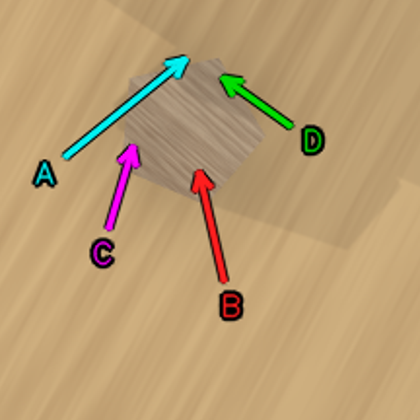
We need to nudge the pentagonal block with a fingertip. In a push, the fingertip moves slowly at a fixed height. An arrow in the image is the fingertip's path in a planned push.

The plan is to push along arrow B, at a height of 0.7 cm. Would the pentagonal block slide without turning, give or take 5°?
Yes.
